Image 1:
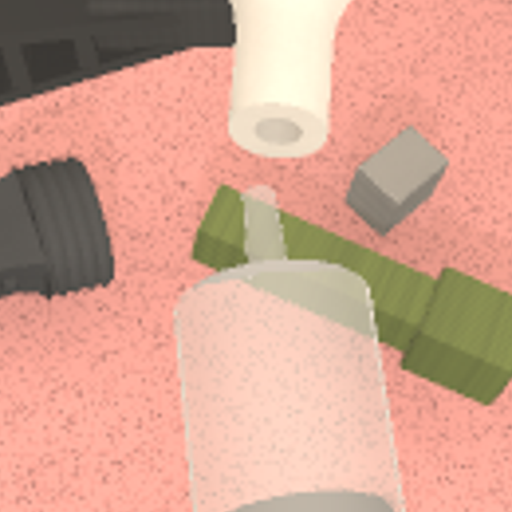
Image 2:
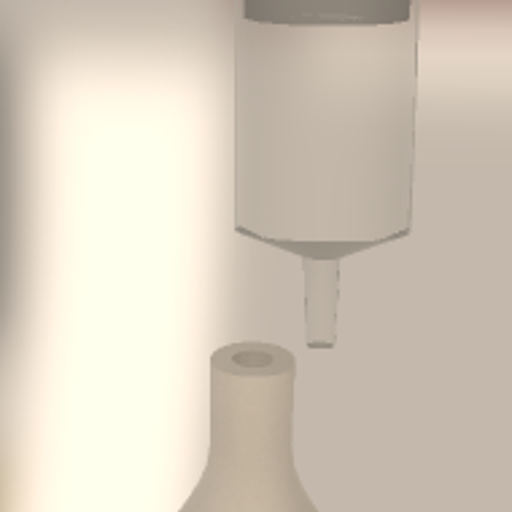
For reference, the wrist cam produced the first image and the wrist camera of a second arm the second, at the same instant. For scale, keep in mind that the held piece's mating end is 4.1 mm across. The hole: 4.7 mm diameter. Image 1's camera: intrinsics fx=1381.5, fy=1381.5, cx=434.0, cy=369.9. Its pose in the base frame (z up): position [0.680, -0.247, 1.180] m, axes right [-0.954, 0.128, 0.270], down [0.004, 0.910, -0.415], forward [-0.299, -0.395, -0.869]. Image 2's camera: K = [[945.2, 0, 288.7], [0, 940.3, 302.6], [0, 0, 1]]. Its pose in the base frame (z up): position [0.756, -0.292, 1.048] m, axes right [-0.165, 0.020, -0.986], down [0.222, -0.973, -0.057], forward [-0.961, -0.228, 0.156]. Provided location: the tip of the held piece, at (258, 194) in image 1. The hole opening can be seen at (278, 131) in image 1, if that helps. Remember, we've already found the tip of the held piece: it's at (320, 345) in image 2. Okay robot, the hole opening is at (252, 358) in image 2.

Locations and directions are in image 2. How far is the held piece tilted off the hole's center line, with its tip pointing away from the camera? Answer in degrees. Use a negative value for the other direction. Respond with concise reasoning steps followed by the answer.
If it were straight, the held piece would be seen about 66° from end-on
It's seen about 76° from end-on
Its back end leans 76 - 66 = 10° farther from the camera, so its tip points closer to the camera
Final answer: -10

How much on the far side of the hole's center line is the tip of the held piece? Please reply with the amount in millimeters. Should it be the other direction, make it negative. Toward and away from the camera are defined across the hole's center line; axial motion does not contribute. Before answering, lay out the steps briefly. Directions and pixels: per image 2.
Image 2: tip at (320, 345), hole at (252, 358)
Image 1: tip at (258, 194), hole at (278, 131)
Let g be the gap along the axis, d the offset away from image 2's camera, and s the offset to the right in image 2
s ≈ 7.6 mm
In image 2 it looks 1.7 mm out along the axis: 0.91 g + 0.42 d - 0.02 s = 1.7
In image 1 it looks -1.5 mm across the axis (right is positive): 1.0 d + 0.02 s = -1.5
Solving: g = 2.8 mm, d = -1.7 mm
Final answer: -1.7

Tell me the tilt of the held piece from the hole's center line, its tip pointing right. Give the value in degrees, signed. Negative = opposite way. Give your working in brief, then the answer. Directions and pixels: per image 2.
Tip at (320, 345)
30 mm back along its center line: (325, 71)
If it were straight, that would be at (334, 74)
The difference has a component of 7.1 px left
At about 9.69 px/mm, that's 7.1 / 9.69 = 0.7 mm
Its back end leans asin(0.7 / 30) = 1° that way, so its tip points right
Final answer: 1

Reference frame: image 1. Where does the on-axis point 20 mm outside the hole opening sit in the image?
(265, 316)

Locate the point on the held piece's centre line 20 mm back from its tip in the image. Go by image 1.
(281, 371)

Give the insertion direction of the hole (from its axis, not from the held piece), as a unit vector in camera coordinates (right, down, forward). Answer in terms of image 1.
[0.01, -0.92, 0.40]

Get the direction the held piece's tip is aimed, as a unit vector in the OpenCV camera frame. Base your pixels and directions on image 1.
[-0.16, -0.90, 0.40]

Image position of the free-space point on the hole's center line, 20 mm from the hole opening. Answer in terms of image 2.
(256, 189)

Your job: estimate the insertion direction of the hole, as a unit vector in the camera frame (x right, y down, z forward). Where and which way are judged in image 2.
[-0.03, 0.93, 0.36]

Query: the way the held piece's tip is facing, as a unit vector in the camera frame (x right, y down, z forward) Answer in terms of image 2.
[-0.01, 0.98, 0.20]

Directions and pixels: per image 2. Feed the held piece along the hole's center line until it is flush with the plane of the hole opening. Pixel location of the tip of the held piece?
(319, 367)

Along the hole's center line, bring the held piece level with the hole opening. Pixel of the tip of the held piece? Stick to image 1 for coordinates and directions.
(260, 171)

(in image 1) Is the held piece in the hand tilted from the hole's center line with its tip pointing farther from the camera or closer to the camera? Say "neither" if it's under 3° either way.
neither

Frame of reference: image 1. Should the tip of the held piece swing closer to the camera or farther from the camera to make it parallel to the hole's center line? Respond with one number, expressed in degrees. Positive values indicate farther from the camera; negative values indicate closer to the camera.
-2

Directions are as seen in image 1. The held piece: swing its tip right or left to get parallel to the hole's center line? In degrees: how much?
10° right
